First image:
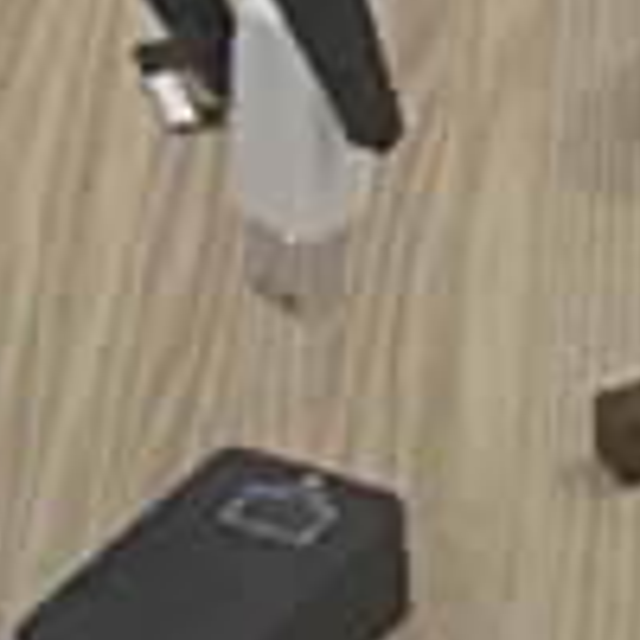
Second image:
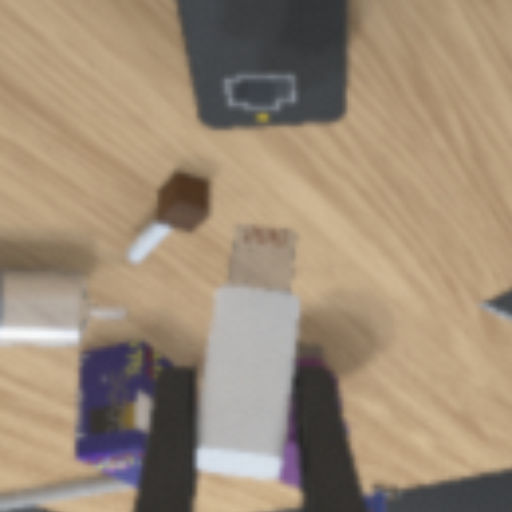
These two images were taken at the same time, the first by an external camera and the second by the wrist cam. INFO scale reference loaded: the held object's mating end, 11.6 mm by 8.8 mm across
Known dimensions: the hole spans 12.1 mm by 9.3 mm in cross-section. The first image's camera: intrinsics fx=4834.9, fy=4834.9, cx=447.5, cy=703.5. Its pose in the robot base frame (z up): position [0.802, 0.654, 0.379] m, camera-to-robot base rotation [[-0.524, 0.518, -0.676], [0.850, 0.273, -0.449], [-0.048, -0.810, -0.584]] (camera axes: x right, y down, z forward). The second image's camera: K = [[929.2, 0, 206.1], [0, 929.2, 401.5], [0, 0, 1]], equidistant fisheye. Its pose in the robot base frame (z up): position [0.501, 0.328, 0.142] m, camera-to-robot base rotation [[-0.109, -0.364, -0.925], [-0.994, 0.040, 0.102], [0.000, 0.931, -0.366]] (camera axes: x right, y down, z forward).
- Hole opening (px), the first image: (278, 514)
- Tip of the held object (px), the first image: (294, 299)
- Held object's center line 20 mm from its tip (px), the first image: (300, 173)
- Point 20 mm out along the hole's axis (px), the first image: (268, 389)
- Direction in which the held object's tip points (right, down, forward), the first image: [-0.06, 0.76, 0.64]
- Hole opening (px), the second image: (260, 89)
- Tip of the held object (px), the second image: (265, 235)
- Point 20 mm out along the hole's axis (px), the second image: (263, 169)
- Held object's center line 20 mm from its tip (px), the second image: (254, 329)
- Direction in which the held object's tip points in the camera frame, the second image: [0.13, -0.92, 0.36]
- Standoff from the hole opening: 30.3 mm
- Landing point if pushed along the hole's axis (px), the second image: (260, 112)
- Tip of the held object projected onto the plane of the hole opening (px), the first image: (309, 489)

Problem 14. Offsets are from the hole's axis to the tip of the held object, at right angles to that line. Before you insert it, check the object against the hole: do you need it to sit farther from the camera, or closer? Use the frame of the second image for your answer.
Closer

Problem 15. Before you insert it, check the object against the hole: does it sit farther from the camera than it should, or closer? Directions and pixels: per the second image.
Farther

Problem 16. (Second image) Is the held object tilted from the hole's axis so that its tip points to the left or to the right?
Right

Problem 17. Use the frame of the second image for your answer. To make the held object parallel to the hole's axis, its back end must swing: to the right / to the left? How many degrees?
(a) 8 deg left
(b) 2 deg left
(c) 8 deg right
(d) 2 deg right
c

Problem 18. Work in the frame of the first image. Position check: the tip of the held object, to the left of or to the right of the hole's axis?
Right
